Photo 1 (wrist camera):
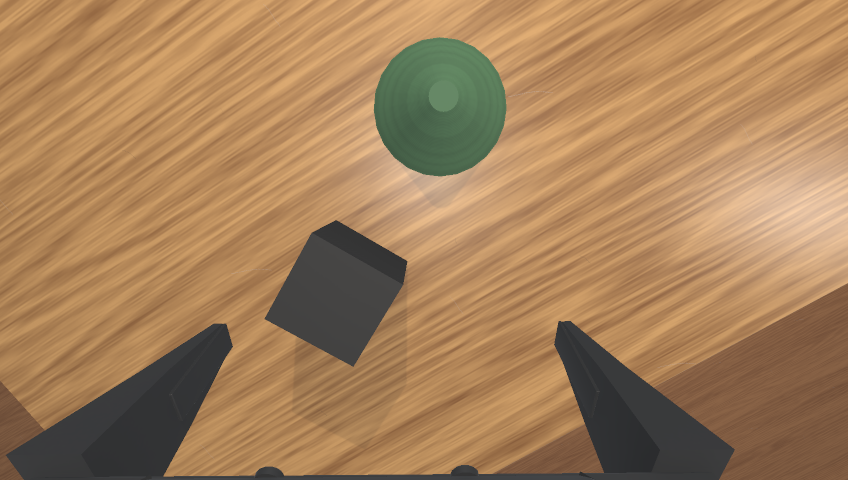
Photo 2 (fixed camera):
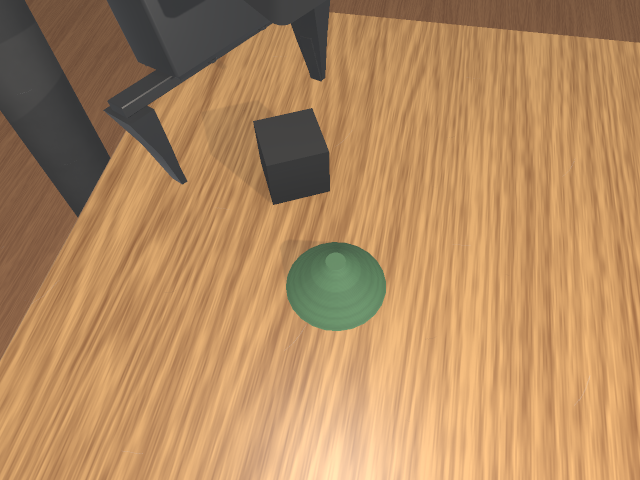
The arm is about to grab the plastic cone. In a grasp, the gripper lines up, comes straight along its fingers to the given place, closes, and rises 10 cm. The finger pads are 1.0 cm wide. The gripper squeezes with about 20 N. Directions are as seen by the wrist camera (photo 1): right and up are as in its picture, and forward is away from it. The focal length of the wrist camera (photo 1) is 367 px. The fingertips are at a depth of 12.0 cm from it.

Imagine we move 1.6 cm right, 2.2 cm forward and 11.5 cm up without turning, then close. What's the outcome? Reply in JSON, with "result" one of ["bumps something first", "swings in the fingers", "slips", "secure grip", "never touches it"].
{"result": "never touches it"}
